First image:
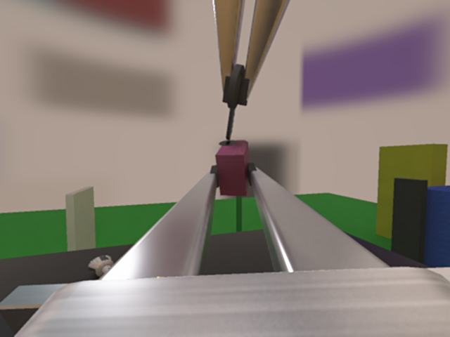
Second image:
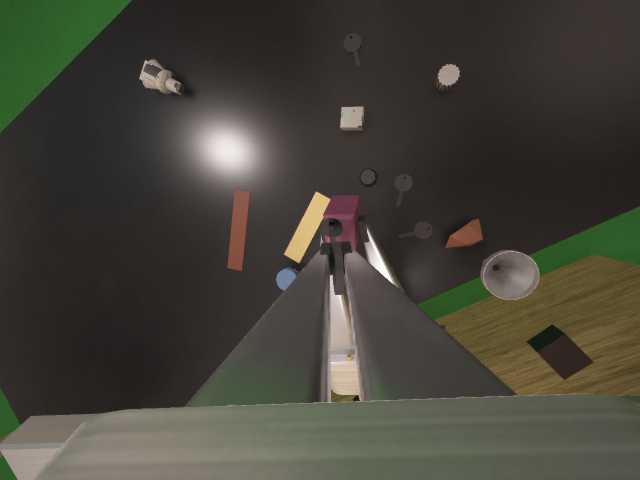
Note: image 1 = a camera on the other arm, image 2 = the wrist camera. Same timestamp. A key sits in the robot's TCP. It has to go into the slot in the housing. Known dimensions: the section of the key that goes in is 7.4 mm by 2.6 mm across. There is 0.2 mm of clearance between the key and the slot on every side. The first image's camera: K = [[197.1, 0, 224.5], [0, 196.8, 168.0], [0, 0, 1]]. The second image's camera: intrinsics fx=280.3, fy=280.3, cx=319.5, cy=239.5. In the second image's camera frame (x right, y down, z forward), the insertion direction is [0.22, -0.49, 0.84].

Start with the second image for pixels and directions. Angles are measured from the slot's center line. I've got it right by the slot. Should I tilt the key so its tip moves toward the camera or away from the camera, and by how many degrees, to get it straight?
Tip away from the camera, 2°

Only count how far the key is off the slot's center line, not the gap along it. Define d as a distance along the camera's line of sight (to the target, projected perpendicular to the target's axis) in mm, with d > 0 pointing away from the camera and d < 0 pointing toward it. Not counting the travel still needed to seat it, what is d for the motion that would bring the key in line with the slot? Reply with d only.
2.1

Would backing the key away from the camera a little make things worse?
No
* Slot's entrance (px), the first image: (228, 142)
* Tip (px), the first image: (228, 139)
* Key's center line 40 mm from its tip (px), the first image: (237, 81)
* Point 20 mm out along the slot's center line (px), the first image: (225, 114)
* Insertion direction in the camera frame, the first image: [0.10, 0.90, 0.43]
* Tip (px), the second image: (330, 226)
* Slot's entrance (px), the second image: (331, 227)
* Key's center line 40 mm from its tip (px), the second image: (337, 273)
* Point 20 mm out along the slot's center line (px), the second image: (325, 244)
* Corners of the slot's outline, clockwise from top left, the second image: (328, 222), (333, 222), (334, 233), (329, 233)
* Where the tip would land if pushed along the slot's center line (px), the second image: (331, 224)
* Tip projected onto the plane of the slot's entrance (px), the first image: (228, 141)
